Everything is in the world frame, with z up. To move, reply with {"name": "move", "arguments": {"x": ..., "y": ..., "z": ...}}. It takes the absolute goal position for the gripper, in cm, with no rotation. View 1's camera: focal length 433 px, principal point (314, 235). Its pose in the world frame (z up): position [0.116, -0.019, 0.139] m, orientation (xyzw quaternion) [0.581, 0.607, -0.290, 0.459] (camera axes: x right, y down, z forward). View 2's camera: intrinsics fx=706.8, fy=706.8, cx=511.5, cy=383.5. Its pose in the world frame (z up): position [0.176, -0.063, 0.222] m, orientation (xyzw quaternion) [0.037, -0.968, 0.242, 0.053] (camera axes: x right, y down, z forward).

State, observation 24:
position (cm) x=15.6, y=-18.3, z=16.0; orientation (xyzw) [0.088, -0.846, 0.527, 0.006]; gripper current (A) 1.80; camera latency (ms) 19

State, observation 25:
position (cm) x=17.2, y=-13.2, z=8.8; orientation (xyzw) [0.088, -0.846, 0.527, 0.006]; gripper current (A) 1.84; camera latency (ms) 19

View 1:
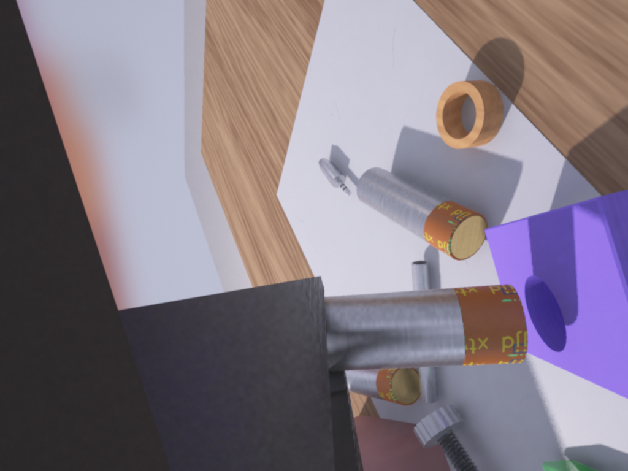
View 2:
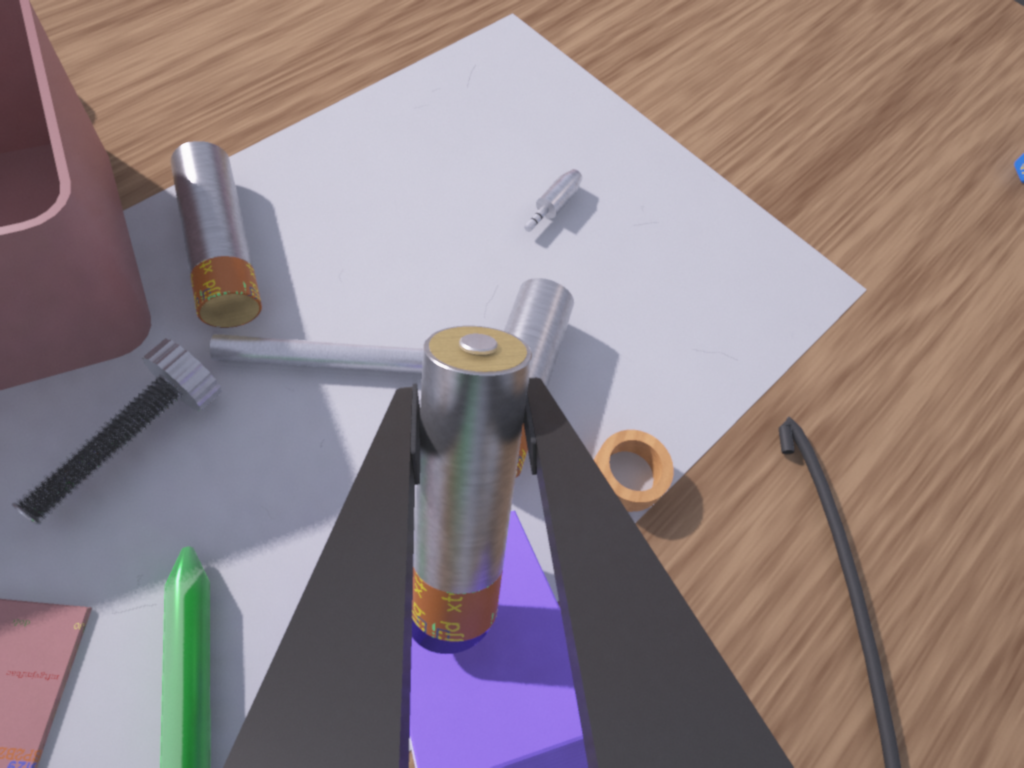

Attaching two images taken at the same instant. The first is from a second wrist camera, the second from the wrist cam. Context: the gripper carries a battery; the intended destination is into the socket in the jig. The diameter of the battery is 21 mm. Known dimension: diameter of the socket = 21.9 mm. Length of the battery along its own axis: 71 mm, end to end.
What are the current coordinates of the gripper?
x=17.2, y=-13.2, z=8.8

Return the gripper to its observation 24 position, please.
{"name": "move", "arguments": {"x": 15.6, "y": -18.3, "z": 16.0}}
